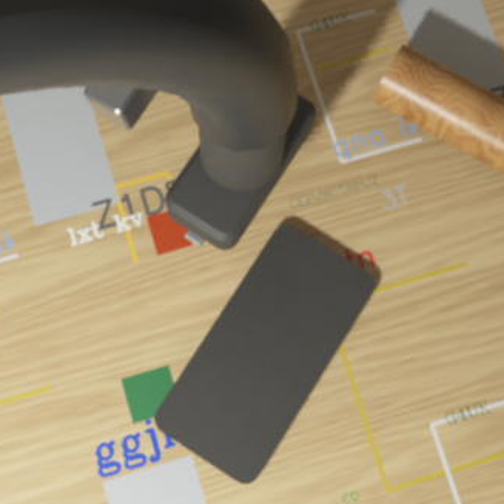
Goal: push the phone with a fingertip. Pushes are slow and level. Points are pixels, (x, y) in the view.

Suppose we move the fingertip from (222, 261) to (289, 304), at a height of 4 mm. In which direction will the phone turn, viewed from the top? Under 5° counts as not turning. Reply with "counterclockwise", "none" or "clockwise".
clockwise
